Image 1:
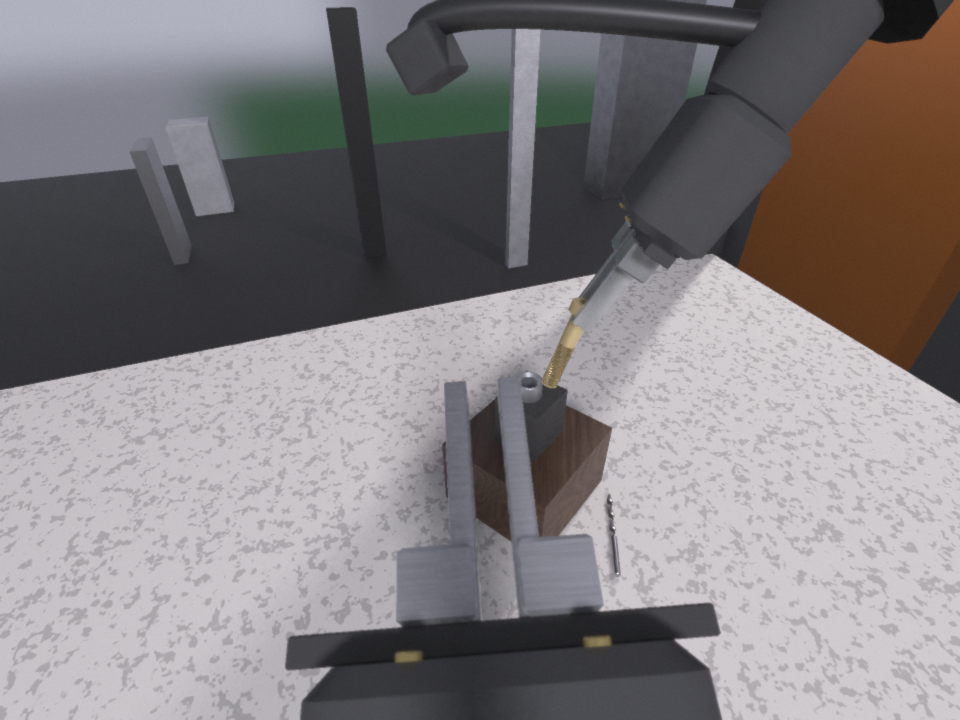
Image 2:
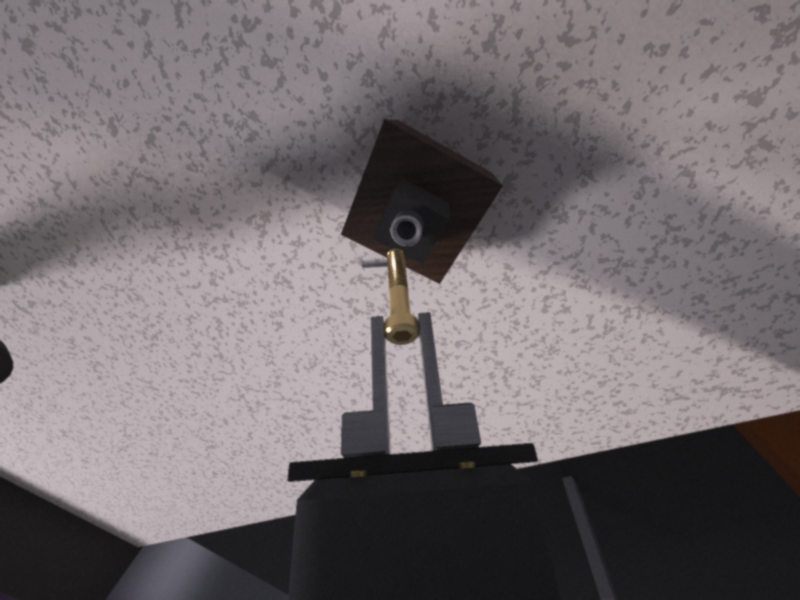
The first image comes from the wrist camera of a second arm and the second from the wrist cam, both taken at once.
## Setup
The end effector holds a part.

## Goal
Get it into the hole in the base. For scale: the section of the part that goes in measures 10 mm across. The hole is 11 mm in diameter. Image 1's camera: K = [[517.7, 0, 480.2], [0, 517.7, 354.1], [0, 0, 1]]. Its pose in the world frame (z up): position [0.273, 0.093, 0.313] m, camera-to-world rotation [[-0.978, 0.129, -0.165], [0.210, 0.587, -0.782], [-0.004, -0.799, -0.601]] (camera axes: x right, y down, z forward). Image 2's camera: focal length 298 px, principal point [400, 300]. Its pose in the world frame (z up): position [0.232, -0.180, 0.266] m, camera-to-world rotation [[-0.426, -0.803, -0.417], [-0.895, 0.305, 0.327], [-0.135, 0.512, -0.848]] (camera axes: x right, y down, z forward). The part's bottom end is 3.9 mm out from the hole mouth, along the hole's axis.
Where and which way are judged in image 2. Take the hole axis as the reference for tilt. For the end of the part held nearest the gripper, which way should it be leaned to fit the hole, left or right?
left
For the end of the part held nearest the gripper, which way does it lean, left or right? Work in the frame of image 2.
right
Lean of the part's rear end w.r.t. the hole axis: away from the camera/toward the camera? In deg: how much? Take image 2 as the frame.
Away, 12 degrees
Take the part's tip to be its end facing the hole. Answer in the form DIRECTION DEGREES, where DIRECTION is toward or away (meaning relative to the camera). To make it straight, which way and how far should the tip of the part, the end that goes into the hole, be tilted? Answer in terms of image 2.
away 12
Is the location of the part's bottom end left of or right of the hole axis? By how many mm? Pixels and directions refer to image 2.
Left, 1 mm
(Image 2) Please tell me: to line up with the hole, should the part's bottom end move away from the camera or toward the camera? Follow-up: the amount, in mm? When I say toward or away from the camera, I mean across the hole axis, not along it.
Toward, 14 mm
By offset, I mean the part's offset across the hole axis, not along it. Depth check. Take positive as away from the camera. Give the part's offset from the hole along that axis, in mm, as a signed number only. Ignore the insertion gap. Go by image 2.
+14
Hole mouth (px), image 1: [528, 380]
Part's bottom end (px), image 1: [548, 383]
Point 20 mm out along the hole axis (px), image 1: [530, 354]
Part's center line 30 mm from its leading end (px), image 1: [568, 341]
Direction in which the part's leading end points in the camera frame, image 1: [-0.31, 0.83, 0.47]
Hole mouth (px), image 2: [406, 231]
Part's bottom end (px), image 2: [395, 255]
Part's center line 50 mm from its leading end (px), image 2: [401, 326]
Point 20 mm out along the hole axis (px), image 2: [401, 244]
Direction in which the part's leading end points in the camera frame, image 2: [-0.06, -0.73, 0.68]
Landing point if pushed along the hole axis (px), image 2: [396, 252]
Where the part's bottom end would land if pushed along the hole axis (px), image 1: [548, 388]
